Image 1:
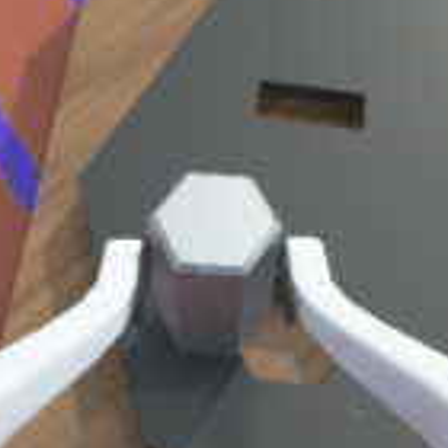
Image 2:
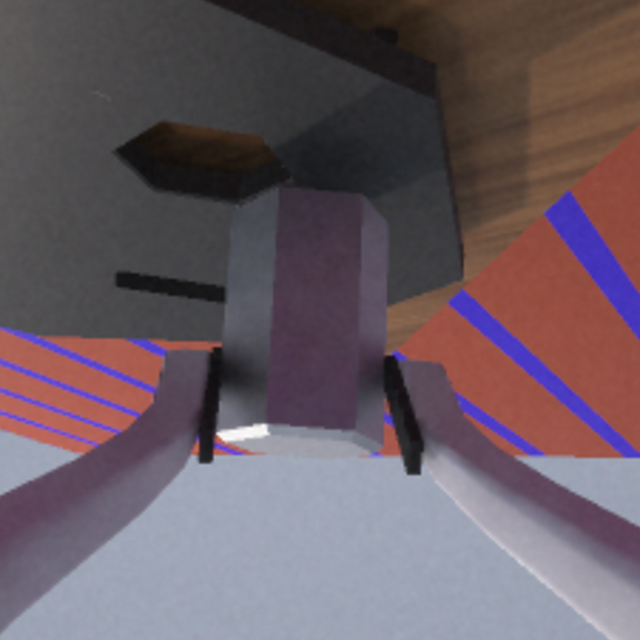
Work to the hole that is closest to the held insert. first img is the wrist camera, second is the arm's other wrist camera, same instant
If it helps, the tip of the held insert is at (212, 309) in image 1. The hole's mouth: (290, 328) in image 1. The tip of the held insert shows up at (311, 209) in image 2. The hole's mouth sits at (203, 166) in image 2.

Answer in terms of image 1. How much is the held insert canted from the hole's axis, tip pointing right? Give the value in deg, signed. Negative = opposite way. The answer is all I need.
3
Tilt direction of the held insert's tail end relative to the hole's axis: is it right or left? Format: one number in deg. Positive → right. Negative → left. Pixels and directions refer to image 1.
-3
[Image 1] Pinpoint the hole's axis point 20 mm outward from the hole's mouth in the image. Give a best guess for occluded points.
(304, 285)
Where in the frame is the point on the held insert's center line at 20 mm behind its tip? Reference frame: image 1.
(213, 260)
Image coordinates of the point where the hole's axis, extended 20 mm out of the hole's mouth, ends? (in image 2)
(185, 295)
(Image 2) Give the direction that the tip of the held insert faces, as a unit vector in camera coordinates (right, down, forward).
[0.07, -0.94, 0.32]
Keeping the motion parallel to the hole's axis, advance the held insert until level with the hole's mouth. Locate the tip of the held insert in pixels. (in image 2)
(313, 183)
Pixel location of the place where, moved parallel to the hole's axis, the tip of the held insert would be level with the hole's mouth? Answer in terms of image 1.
(211, 318)
